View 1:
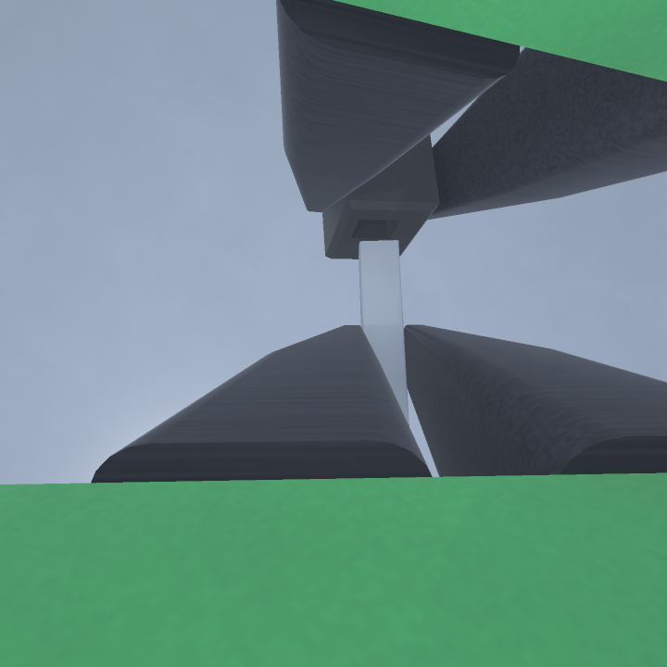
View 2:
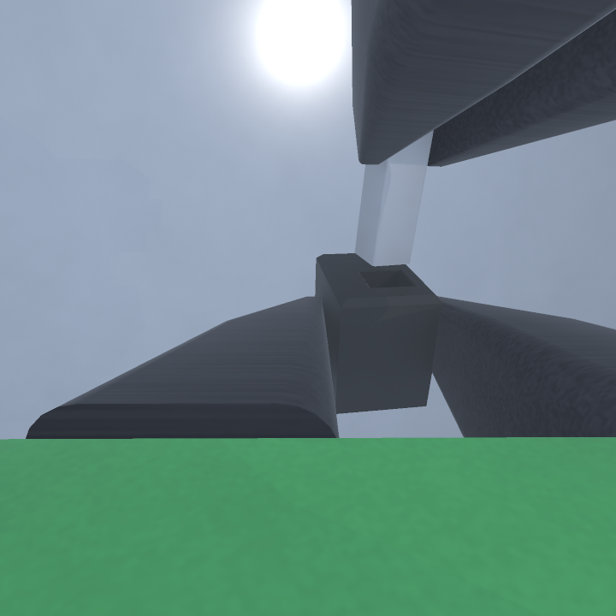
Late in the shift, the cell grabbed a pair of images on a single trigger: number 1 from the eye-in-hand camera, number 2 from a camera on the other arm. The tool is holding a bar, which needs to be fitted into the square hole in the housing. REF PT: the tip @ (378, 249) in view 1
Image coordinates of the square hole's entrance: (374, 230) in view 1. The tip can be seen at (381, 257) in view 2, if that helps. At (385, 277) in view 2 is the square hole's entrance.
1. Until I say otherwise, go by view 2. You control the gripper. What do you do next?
Tilt the bar's rear end 3 degrees to the left, pivoting on its tip. Turn it 12 degrees clockwise, as seen from its rear end. Move the bar 1.5 mm to the right and 1.0 mm nearer to the camera. Then slide it straight in.
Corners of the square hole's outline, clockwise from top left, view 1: (359, 220), (399, 221), (387, 239), (350, 239)
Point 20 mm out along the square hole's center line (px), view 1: (381, 302)
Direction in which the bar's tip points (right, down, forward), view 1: [-0.02, -0.96, 0.27]
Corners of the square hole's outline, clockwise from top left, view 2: (359, 270), (399, 269), (414, 285), (370, 287)
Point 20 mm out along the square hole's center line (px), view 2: (394, 193)
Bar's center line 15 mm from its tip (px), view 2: (391, 194)
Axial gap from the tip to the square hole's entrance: 4.6 mm
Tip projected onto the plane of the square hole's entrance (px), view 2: (379, 275)
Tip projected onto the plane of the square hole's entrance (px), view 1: (376, 233)
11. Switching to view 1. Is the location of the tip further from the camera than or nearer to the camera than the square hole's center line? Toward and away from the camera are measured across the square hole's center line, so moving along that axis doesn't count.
Further
